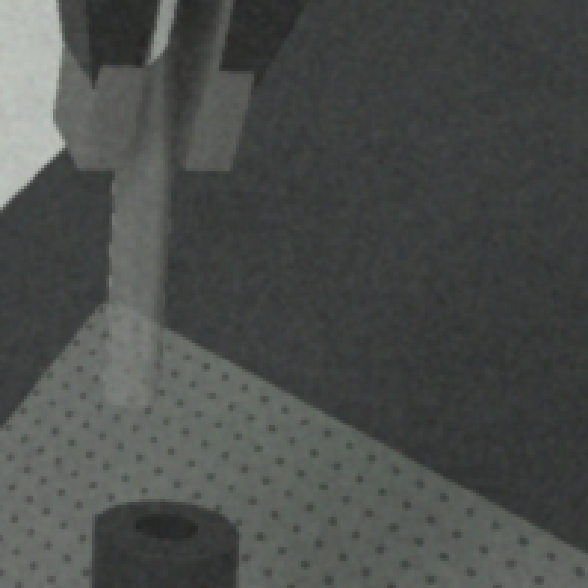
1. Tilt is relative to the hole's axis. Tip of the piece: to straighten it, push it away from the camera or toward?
Toward
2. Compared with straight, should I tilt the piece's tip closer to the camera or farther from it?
Closer to the camera.
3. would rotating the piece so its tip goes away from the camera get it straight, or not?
no
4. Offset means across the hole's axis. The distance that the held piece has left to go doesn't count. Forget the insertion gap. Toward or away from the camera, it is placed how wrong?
Too much toward the camera
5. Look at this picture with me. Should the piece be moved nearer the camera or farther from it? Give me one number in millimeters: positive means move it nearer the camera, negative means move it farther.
-3 mm
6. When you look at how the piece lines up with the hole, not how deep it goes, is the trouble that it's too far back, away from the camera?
No
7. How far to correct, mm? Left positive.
-6 mm
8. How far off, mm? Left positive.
6 mm
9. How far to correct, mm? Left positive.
-6 mm
